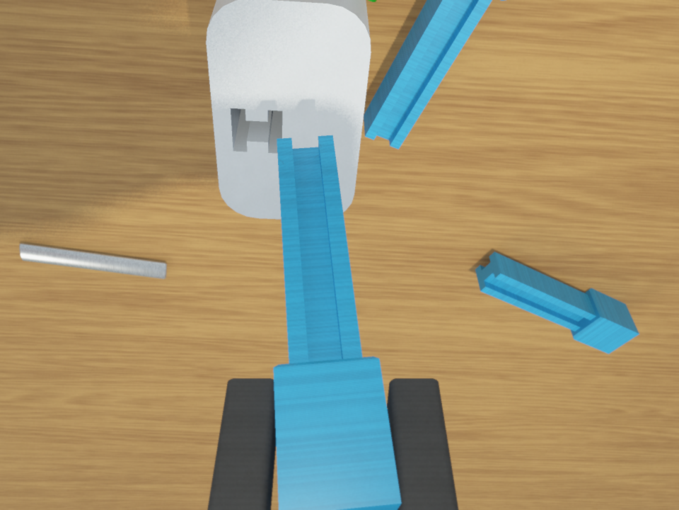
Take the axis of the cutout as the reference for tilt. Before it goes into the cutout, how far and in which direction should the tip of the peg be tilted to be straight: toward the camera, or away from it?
9° away from the camera
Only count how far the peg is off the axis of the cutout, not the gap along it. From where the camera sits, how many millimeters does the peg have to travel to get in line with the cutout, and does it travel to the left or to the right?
14.6 mm, to the left
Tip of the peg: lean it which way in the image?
Right
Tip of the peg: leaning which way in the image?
Left
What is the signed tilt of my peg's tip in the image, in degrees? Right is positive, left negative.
-6°
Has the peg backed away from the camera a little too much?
No
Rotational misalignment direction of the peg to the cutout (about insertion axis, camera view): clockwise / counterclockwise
counterclockwise
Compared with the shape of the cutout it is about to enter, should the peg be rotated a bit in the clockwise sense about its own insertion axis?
Yes
